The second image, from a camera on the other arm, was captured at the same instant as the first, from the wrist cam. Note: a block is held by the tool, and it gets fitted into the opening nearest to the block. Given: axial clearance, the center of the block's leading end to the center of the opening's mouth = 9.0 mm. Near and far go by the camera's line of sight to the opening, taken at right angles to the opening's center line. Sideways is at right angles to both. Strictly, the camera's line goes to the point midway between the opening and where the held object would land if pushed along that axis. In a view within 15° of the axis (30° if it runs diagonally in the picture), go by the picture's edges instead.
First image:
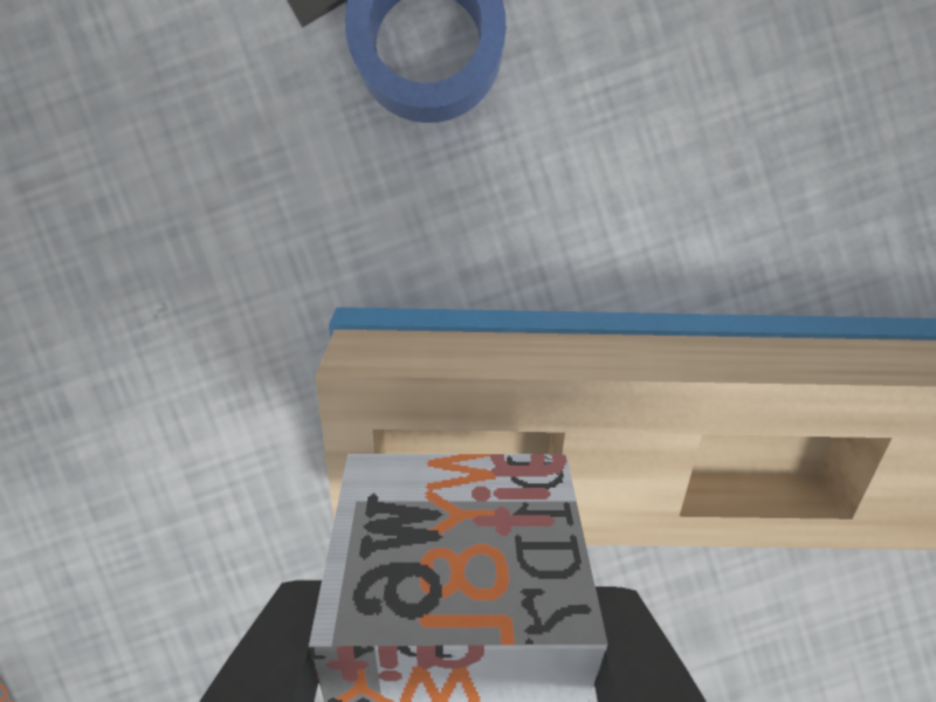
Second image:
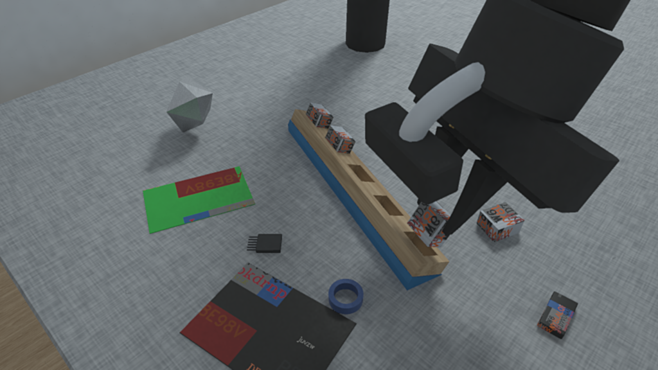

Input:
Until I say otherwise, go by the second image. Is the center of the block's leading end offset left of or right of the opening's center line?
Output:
left
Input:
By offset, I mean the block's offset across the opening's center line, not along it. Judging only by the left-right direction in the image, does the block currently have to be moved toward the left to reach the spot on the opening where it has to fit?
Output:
No
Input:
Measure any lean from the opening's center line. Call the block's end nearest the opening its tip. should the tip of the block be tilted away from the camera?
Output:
yes
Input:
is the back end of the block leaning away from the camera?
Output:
yes
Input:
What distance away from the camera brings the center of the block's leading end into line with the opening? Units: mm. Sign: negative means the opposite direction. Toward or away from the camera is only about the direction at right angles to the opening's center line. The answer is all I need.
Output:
5
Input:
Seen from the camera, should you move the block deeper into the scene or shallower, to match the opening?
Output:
Deeper
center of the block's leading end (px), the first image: (456, 494)
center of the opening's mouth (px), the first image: (467, 474)
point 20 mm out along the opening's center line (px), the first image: (468, 598)
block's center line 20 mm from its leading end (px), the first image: (458, 662)
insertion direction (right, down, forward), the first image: [0.00, -0.50, 0.86]
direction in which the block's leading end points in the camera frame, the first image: [-0.02, -0.59, 0.81]
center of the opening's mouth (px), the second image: (420, 243)
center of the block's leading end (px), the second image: (423, 235)
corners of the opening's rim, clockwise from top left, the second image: (403, 231), (417, 231), (438, 255), (423, 256)
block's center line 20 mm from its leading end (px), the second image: (439, 213)
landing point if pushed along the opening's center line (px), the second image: (417, 244)
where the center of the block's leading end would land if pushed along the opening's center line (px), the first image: (457, 447)
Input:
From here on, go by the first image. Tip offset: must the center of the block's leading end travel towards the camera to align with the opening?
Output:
no
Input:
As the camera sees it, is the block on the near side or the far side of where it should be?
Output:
the near side
